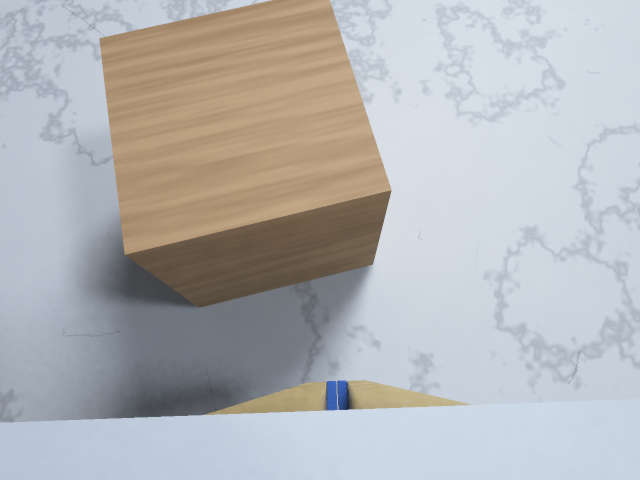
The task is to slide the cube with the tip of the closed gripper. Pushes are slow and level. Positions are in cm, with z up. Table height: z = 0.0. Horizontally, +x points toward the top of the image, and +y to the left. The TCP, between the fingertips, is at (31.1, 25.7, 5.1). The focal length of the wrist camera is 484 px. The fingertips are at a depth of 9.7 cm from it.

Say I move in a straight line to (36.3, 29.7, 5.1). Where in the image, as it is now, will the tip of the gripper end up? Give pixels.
(165, 166)

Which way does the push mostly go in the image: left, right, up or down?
up

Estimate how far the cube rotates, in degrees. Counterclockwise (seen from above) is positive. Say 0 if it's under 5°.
-30
